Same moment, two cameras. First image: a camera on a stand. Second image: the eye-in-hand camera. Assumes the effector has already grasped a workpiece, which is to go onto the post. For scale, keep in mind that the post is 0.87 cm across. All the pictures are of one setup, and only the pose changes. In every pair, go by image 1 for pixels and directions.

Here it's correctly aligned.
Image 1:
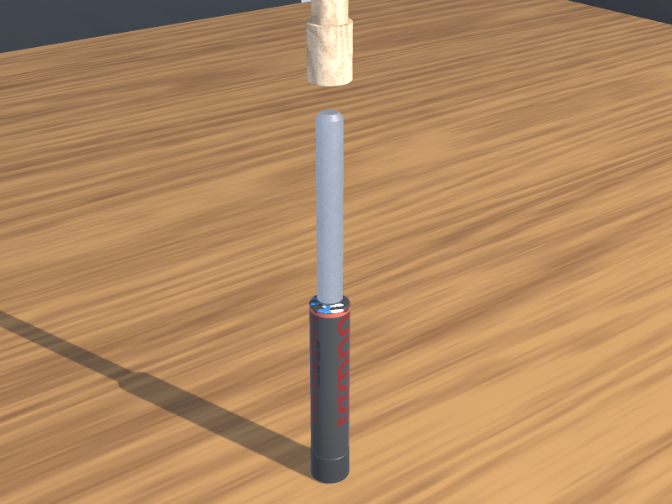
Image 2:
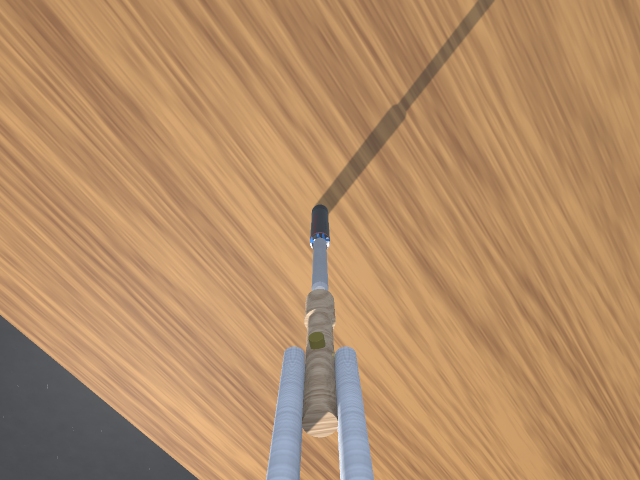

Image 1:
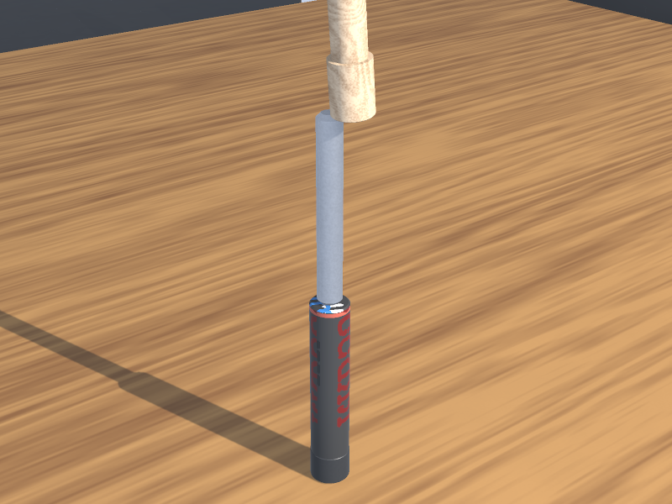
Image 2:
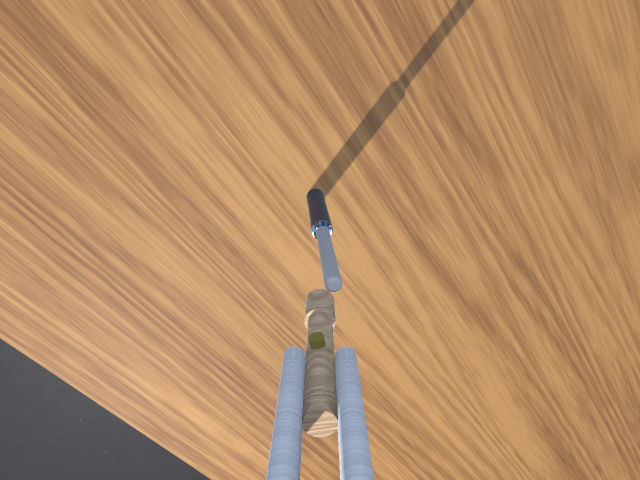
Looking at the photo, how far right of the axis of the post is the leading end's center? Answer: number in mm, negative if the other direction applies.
7.1
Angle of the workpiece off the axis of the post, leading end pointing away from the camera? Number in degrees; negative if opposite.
5

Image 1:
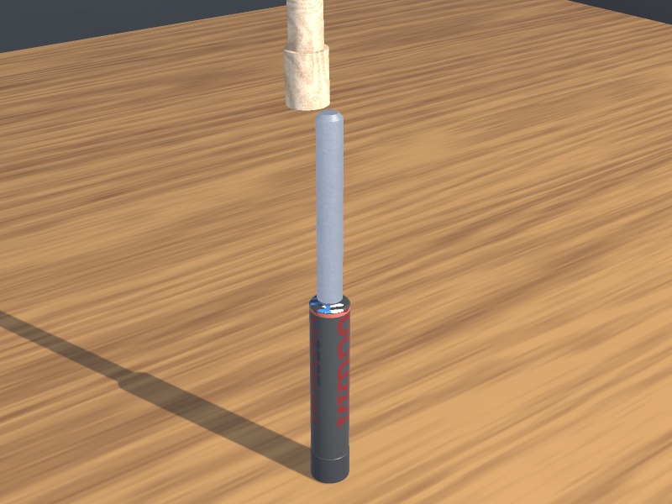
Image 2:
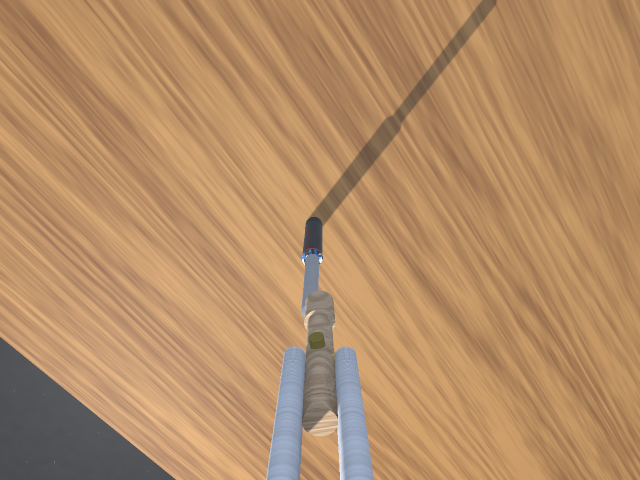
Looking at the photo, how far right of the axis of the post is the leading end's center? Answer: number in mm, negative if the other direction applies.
-6.7
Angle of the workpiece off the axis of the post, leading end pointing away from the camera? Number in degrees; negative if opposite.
0

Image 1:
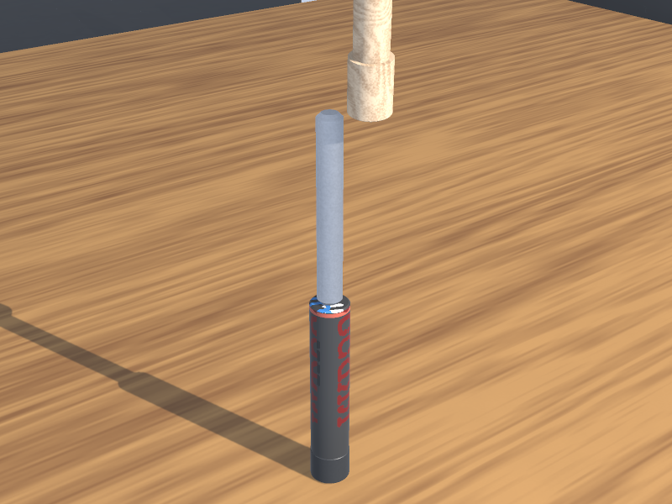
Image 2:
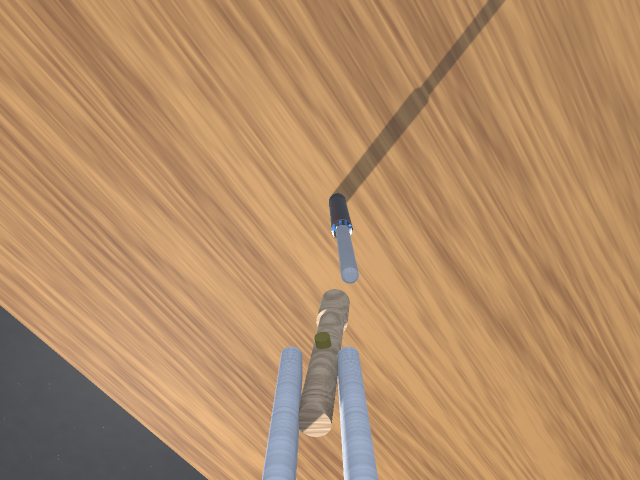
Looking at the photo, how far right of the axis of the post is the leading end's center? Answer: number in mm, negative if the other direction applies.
12.1
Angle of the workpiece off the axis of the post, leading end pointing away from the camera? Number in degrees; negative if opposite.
8

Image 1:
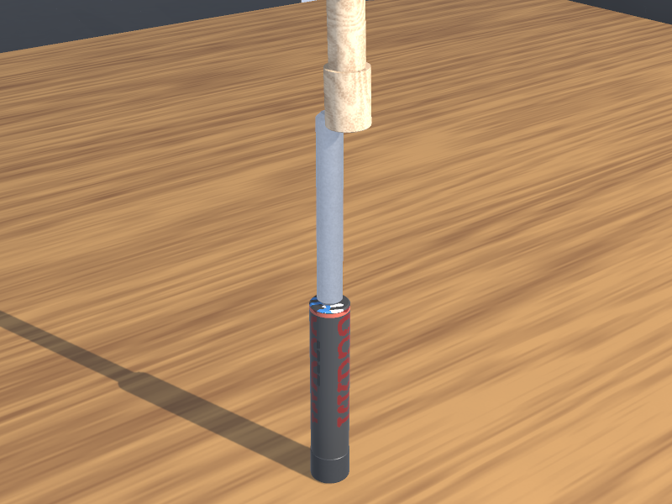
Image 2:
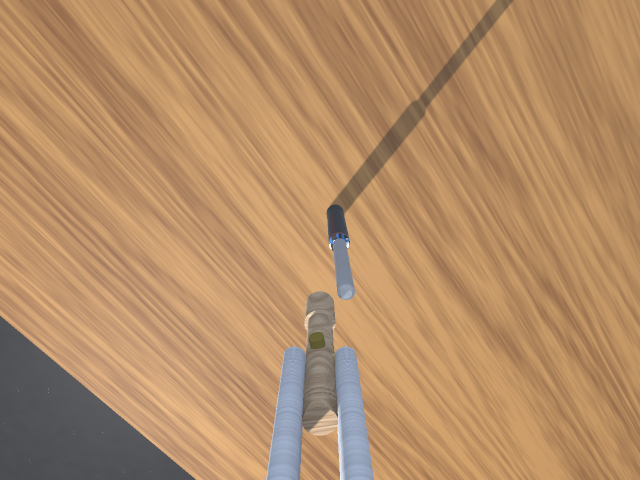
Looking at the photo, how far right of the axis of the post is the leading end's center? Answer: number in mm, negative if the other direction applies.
5.6
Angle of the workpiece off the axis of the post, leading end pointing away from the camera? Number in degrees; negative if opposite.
0
